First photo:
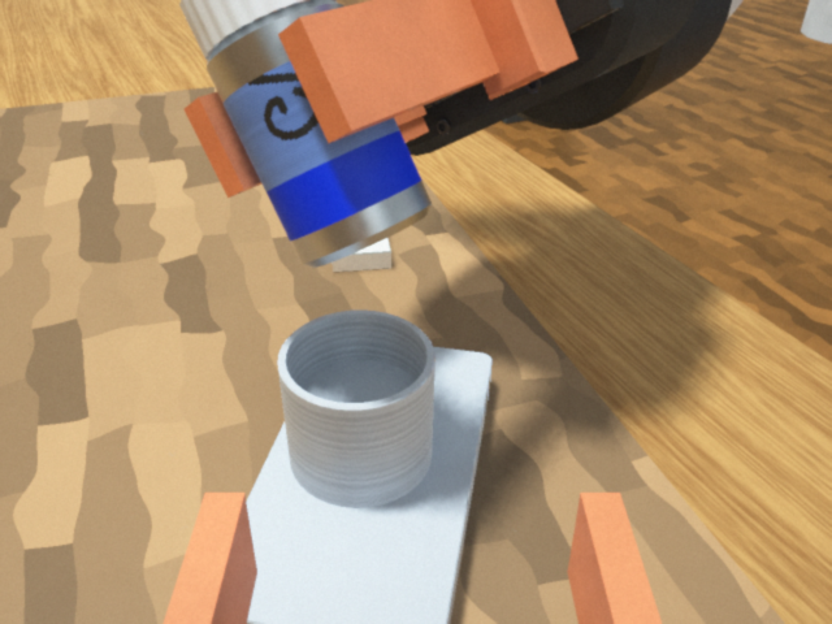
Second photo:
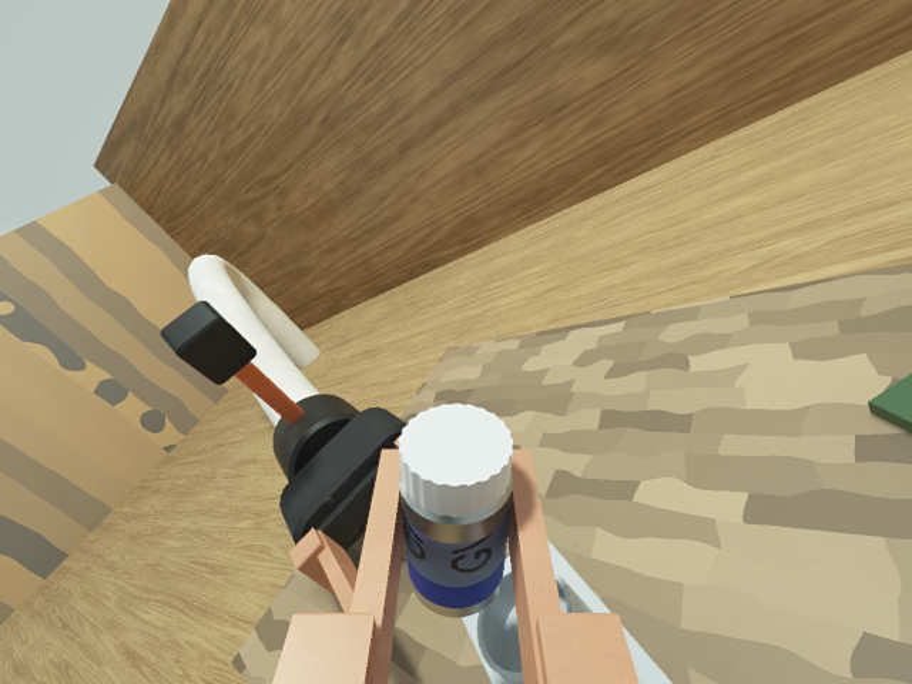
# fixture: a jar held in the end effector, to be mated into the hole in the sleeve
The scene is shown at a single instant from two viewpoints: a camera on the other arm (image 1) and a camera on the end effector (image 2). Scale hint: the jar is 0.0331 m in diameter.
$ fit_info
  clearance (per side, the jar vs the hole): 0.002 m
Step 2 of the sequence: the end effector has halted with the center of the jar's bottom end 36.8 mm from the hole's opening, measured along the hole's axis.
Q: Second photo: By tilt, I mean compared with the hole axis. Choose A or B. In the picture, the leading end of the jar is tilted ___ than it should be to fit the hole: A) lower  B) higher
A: A
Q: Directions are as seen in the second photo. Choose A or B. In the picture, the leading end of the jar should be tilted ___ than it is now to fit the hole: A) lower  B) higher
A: B
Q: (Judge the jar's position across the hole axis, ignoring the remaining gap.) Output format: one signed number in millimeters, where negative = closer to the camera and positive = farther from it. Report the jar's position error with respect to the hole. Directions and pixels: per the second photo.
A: 3.5
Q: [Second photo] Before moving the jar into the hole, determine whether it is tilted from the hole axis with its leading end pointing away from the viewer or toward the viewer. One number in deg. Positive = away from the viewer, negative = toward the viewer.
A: 25
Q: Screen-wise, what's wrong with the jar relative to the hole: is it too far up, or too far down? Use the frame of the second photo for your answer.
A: It's too far down on the screen.
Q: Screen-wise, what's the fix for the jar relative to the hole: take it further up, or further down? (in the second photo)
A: Take it further up on the screen.
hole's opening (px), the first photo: (356, 354)
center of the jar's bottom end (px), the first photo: (369, 240)
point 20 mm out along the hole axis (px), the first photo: (354, 292)
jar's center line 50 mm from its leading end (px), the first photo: (273, 32)
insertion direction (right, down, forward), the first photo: [-0.01, 0.81, 0.58]
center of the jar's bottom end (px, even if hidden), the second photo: (456, 570)
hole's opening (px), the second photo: (521, 614)
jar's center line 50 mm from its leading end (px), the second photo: (456, 471)
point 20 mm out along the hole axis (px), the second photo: (494, 589)
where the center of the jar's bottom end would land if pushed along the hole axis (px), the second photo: (509, 619)
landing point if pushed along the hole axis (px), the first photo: (373, 363)
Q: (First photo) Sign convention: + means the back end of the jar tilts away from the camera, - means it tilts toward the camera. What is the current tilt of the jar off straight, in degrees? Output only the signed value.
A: +26
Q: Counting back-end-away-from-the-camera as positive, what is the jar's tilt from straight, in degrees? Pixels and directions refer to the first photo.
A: 26 degrees
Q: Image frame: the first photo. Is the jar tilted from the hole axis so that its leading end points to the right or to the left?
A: right
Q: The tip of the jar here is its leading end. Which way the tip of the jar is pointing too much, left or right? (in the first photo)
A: It points too much to the right.
